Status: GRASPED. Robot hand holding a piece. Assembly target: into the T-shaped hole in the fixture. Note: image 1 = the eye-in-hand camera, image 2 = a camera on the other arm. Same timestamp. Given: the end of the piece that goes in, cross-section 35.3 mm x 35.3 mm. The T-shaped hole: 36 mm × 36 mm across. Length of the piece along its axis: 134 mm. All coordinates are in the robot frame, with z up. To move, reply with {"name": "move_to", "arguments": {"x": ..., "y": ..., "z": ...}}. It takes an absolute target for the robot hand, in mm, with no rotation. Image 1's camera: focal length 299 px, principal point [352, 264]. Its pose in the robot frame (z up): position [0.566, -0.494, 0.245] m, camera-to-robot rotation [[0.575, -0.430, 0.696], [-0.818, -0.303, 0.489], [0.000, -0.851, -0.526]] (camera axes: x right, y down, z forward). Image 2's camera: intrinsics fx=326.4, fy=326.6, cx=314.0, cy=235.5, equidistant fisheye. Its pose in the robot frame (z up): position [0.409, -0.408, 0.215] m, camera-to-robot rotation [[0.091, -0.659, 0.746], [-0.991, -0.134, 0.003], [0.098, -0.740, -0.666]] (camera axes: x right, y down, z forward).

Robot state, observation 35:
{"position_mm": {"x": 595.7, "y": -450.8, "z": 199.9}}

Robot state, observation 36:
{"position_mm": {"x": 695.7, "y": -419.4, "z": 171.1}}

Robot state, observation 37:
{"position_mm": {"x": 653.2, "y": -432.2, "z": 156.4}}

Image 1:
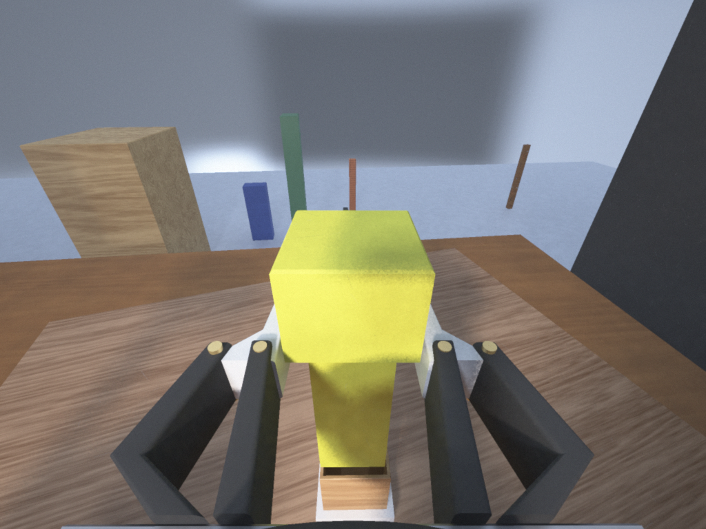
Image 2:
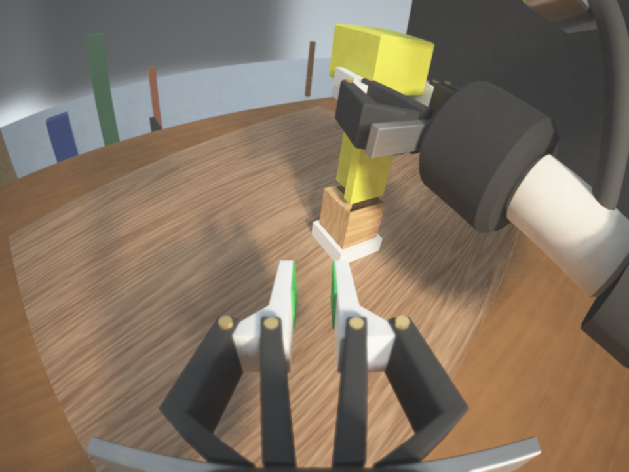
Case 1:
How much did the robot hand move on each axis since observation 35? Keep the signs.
{"x": 57.5, "y": 18.6, "z": -43.5}

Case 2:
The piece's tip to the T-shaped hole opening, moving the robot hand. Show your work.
Now at {"x": 653.2, "y": -432.2, "z": 156.4}
Move by {"x": 0.2, "y": -1.3, "z": -6.2}
x: 653.2 + 0.2 = 653.4
y: -432.2 - 1.3 = -433.5
z: 156.4 - 6.2 = 150.2
Answer: {"name": "move_to", "arguments": {"x": 653.4, "y": -433.5, "z": 150.2}}

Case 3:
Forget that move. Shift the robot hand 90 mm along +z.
{"name": "move_to", "arguments": {"x": 653.2, "y": -432.2, "z": 246.4}}
